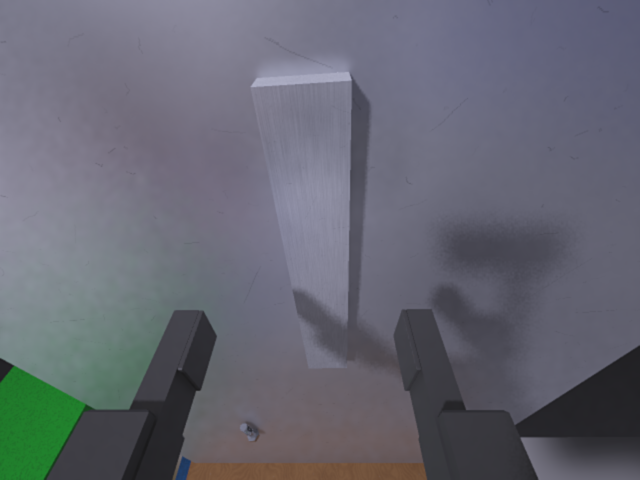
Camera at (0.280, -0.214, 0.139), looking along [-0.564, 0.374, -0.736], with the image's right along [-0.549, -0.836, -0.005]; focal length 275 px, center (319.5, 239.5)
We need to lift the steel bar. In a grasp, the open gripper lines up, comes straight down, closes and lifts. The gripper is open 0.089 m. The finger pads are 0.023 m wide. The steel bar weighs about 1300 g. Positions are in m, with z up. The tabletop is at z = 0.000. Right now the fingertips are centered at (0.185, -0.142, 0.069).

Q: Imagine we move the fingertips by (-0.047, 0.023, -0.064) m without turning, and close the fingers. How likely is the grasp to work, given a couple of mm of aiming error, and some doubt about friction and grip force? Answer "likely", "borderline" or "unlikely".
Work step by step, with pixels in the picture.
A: Open fingertips: (261, 285) and (376, 284)
Their height above the table: 0.005 m
Way in: clear.
The fingers overlap it by 0.010 m from their tips.
Width at the pads: 0.041 m
Once gripped, the pads press on it head-on.
Weight: about 1300 g
Center of mass: (320, 282), 0.006 m horizontally from the middle of where it's gripped
The pads can hold that.
Answer: likely

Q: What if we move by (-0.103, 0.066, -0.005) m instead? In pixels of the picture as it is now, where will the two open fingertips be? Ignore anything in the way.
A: (256, 399) and (368, 399)

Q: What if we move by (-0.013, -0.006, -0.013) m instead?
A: (246, 308) and (413, 308)

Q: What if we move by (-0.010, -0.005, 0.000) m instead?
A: (233, 329) and (415, 328)

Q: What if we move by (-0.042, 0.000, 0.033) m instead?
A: (259, 424) and (445, 424)

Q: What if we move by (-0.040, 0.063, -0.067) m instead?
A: (220, 294) and (328, 293)

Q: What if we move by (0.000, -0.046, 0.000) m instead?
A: (287, 291) and (502, 290)

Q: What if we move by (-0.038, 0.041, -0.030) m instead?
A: (225, 325) and (353, 325)

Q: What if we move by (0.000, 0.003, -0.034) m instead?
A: (225, 272) and (380, 271)
